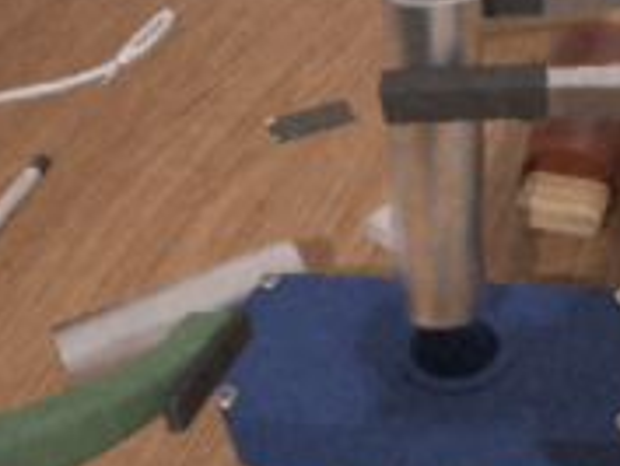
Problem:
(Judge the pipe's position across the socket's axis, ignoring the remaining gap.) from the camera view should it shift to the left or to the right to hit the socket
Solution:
to the right

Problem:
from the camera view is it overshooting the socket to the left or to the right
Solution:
to the left

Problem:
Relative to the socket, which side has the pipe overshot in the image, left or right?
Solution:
Left

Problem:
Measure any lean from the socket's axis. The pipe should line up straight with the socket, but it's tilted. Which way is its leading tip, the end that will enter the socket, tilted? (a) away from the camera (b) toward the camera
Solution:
b

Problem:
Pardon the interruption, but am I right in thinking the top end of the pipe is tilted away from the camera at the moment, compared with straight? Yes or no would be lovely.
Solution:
Yes
